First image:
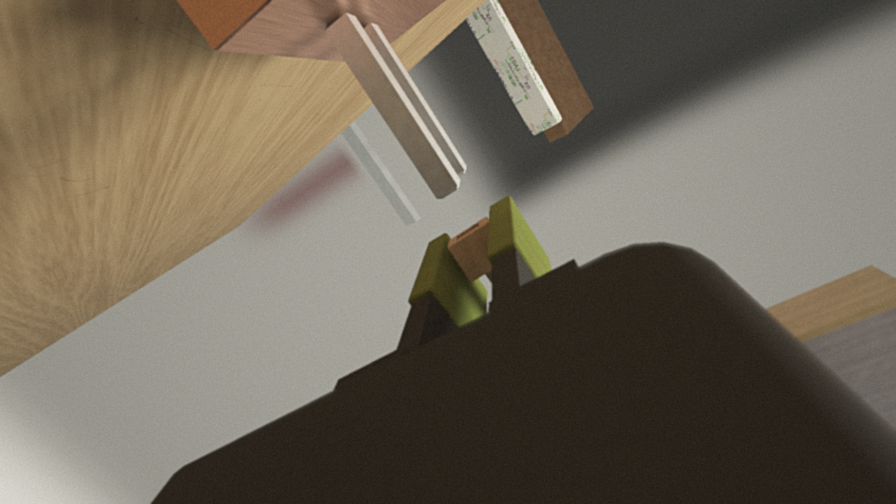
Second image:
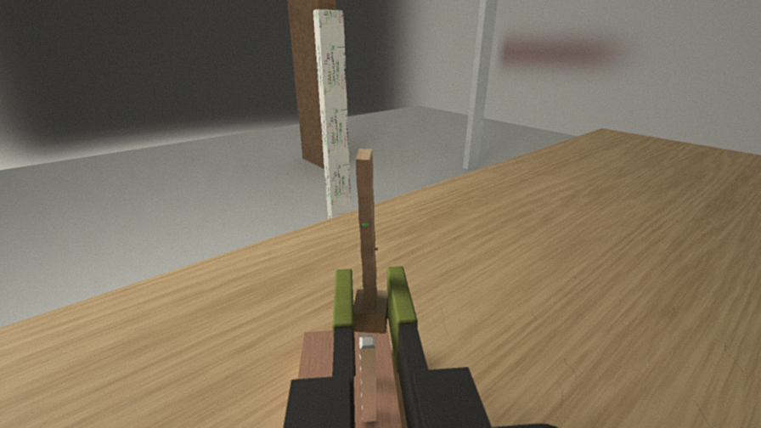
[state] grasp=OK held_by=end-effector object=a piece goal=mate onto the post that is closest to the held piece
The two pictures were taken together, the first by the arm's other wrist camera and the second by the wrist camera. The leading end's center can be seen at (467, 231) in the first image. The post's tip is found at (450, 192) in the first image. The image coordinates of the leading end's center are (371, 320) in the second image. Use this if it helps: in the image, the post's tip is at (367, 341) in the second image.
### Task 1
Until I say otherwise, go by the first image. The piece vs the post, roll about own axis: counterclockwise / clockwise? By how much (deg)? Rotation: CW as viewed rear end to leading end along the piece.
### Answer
clockwise, 10°

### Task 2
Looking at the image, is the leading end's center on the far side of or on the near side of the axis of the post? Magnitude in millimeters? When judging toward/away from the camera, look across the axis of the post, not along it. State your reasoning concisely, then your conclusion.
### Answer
The first image: leading end at (467, 231), post at (450, 192)
The second image: leading end at (371, 320), post at (367, 341)
Let g be the gap along the axis, d the offset away from the first image's camera, and s the offset to the right in the first image
s ≈ -2.0 mm
In the first image it looks 11.8 mm out along the axis: 0.99 g - 0.14 d = 11.8
In the second image it looks 8.3 mm out along the axis: 0.71 g + 0.69 d + 0.14 s = 8.3
Solving: g = 11.9 mm, d = 0.1 mm
=> far side, 0.1 mm

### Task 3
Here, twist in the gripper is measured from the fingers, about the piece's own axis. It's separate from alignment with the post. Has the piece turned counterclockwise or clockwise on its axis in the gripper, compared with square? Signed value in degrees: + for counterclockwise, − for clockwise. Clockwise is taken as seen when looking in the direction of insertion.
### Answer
-10

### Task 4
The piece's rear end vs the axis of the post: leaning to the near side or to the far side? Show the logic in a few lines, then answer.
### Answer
Leading end at (467, 231)
10 mm back along its center line: (486, 259)
If it were straight, that would be at (486, 258)
The difference has a component of 1.3 px to the near side
At about 1.08 px/mm, that's 1.3 / 1.08 = 1.2 mm
Its rear end leans asin(1.2 / 10) = 7° that way, so its leading end points to the far side
=> near side
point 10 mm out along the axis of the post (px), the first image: (469, 221)
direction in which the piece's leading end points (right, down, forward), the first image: [-0.55, -0.82, -0.13]
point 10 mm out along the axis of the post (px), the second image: (367, 324)
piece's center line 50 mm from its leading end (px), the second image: (367, 226)
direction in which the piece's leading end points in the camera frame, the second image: [0.02, 0.84, 0.54]
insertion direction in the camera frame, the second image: [0.00, 0.90, 0.44]
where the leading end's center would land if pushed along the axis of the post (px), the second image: (372, 341)
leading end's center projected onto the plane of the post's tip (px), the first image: (444, 196)

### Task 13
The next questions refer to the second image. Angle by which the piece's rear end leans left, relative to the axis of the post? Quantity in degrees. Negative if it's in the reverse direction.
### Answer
1
